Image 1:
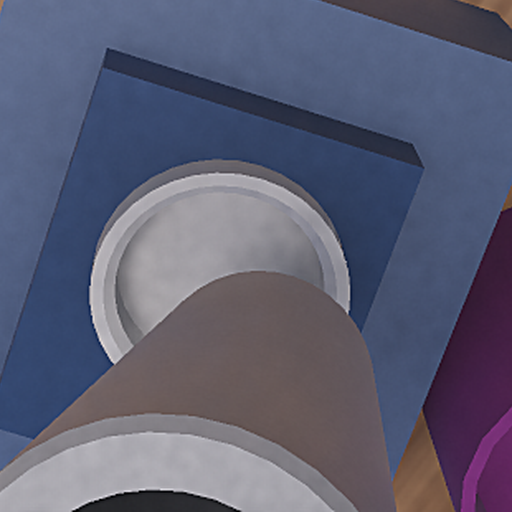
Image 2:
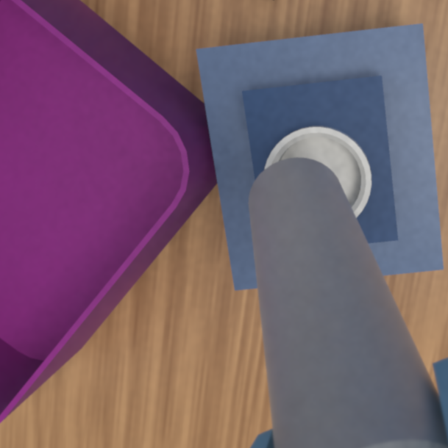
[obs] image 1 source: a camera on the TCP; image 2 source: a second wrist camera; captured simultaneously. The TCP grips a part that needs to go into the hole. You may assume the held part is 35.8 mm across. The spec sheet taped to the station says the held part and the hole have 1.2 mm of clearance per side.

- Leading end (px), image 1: [260, 385]
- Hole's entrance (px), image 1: [220, 296]
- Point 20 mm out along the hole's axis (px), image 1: [223, 347]
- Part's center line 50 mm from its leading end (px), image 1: [238, 449]
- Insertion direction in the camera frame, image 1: [0.00, -0.23, 0.97]
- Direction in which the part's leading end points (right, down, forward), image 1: [0.11, 0.10, 0.99]
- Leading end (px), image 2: [296, 201]
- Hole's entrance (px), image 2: [317, 181]
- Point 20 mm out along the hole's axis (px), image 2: [313, 189]
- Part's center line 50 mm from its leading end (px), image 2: [316, 273]
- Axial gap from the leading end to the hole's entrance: 33.3 mm
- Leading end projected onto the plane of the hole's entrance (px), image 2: [306, 186]
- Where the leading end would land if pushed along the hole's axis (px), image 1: [250, 296]
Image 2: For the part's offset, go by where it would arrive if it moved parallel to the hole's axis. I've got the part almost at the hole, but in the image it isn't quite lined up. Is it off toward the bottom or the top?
bottom
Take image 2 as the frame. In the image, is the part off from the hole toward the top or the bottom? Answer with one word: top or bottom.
bottom
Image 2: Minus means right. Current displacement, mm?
5.0 mm
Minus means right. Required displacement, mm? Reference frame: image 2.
-5.0 mm
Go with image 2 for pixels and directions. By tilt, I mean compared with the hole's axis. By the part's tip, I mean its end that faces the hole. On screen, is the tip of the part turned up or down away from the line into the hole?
up
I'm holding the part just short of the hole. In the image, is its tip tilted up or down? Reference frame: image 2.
Up
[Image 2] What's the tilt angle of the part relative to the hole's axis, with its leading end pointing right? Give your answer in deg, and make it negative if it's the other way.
-13
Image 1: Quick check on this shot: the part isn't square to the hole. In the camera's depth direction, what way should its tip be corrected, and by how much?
Toward the camera, 20°
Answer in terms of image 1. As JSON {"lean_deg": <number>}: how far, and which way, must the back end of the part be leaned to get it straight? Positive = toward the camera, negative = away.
{"lean_deg": -20}
